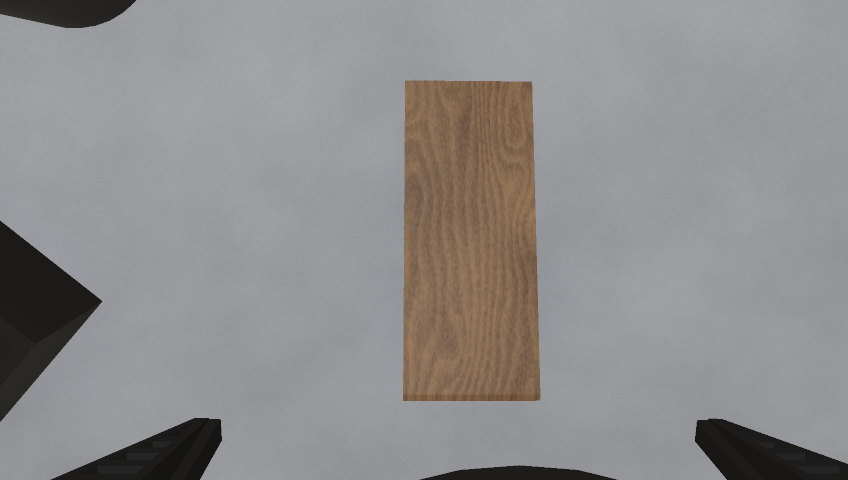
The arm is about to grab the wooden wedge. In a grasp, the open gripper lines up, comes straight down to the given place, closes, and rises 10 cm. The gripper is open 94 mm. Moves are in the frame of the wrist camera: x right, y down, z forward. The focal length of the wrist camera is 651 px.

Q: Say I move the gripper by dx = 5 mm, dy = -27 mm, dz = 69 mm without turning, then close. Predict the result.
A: It's held firmly, and lifts cleanly.

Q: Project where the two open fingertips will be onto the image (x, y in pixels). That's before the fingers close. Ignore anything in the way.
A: (310, 273) and (618, 275)
